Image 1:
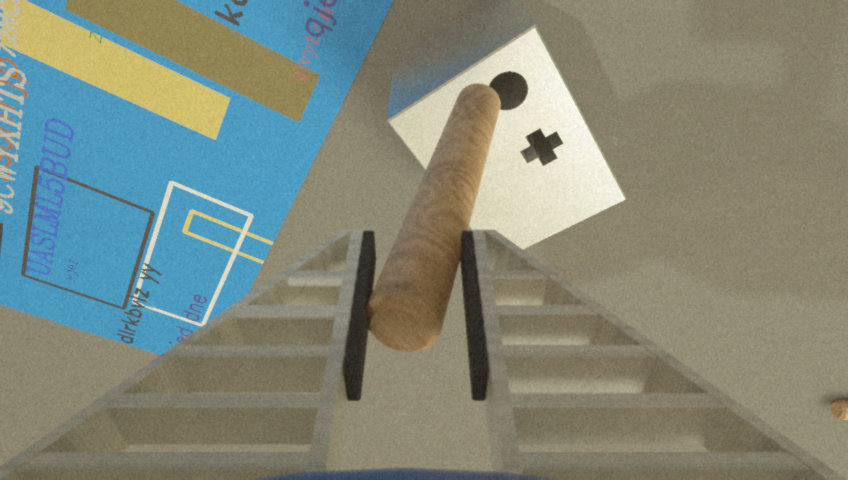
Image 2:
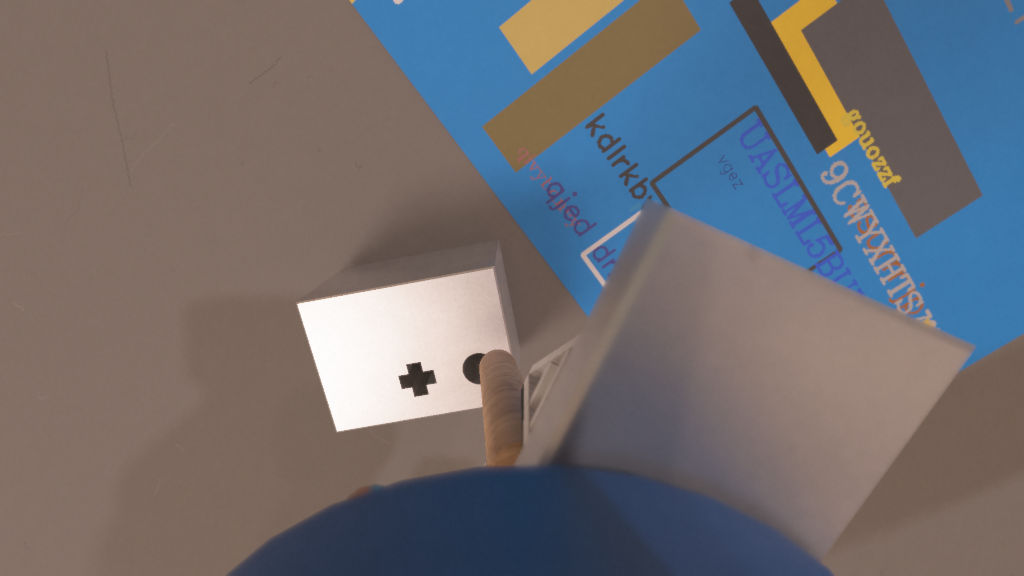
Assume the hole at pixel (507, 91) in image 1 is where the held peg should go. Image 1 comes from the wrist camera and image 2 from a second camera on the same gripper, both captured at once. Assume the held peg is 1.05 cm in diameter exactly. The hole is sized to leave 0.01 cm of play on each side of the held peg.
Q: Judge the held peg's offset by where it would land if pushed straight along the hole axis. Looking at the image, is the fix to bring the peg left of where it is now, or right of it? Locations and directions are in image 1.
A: The fix is to bring it right.

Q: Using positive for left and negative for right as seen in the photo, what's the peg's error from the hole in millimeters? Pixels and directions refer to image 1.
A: +7.6 mm

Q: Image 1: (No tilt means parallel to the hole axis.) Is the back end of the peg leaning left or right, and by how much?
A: Left, 12°

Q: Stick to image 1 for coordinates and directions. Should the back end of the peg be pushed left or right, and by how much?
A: Right, 12°

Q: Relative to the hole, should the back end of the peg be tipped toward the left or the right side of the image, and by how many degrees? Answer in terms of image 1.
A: Toward the right side, 12 degrees

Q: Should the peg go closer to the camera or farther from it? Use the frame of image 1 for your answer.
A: Farther

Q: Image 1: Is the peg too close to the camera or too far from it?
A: Too close

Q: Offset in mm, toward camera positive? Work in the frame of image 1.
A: 5.6 mm
